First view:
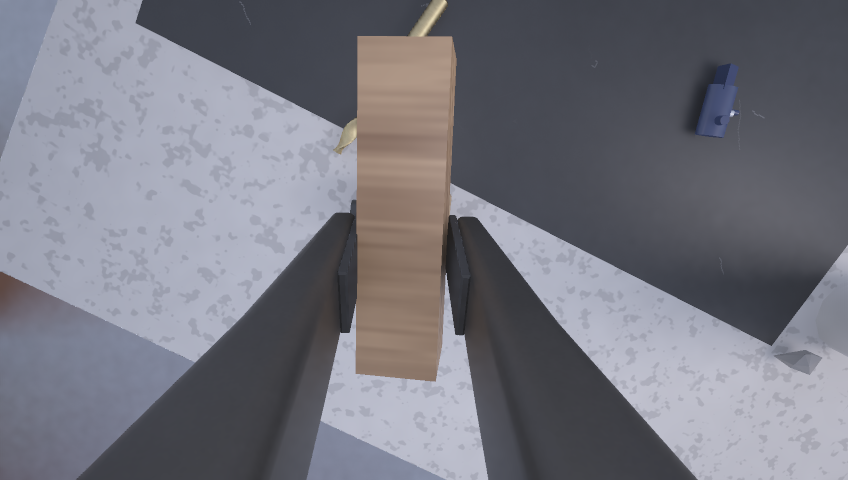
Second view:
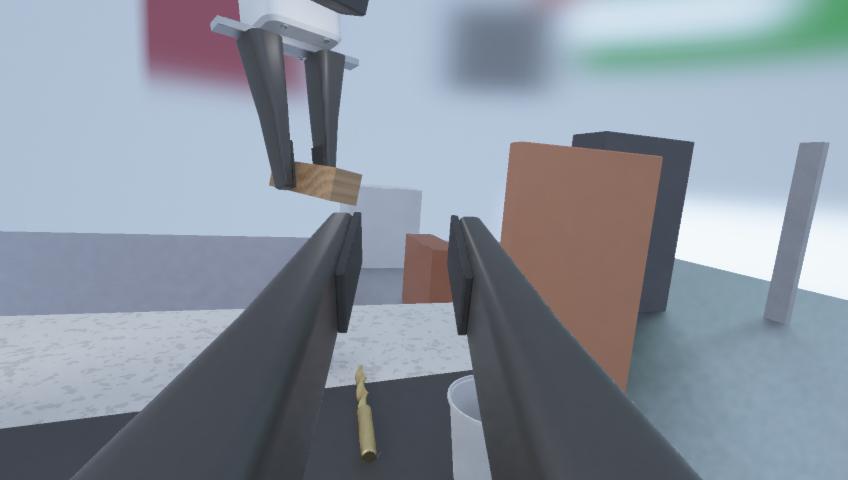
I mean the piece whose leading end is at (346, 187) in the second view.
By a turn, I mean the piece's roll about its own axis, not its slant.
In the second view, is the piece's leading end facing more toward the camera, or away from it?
toward
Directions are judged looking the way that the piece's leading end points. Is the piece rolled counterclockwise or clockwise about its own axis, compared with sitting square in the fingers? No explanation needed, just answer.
counterclockwise
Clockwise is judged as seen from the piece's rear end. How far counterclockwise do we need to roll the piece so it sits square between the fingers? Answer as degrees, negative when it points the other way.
-9
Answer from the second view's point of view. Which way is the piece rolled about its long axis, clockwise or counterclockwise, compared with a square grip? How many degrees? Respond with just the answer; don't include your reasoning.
clockwise, 9 degrees
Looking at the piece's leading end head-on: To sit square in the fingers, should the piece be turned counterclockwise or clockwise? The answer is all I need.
counterclockwise
